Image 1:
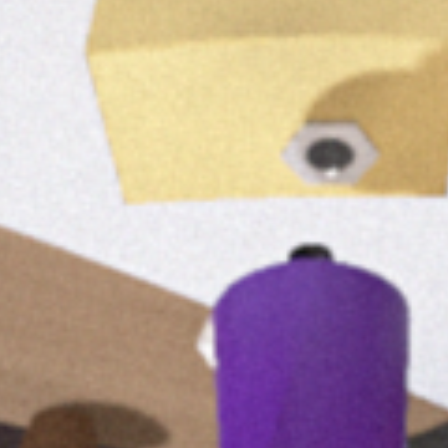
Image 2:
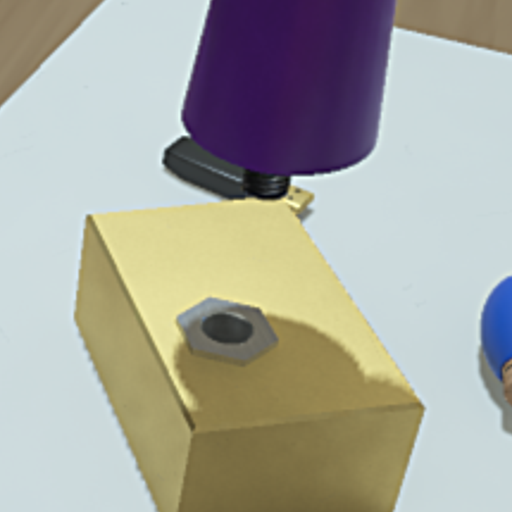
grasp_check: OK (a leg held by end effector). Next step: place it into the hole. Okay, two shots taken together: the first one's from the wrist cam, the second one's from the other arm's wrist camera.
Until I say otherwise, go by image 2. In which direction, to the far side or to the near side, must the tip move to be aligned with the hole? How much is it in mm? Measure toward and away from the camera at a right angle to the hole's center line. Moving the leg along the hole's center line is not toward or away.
4.7 mm to the near side
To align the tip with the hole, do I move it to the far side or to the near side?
Near side
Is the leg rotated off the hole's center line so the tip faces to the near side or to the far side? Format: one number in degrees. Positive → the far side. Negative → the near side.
0
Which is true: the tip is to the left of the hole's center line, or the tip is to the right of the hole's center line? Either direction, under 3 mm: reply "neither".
neither
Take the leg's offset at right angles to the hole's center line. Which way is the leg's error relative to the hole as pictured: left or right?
Right
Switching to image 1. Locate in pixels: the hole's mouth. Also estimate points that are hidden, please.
[329, 155]
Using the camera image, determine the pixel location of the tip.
[311, 255]
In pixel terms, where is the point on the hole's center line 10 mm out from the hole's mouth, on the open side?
[330, 195]
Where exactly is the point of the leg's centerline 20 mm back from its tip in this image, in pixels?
[311, 357]
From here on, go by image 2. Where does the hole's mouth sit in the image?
[226, 327]
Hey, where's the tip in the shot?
[264, 189]
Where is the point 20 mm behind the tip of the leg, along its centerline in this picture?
[285, 86]
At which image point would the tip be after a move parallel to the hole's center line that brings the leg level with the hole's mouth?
[239, 313]
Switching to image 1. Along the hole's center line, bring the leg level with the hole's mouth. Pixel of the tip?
[310, 142]
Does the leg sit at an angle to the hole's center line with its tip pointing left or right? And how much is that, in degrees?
0°
